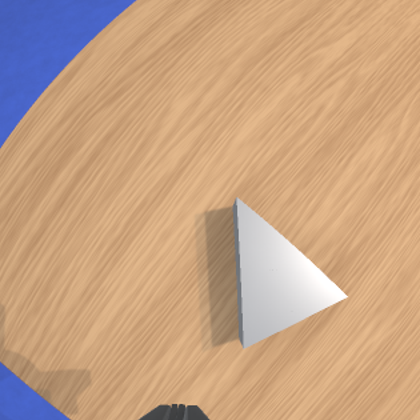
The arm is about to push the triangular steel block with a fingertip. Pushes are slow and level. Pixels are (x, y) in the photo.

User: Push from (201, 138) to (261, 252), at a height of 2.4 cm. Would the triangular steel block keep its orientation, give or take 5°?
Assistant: Yes
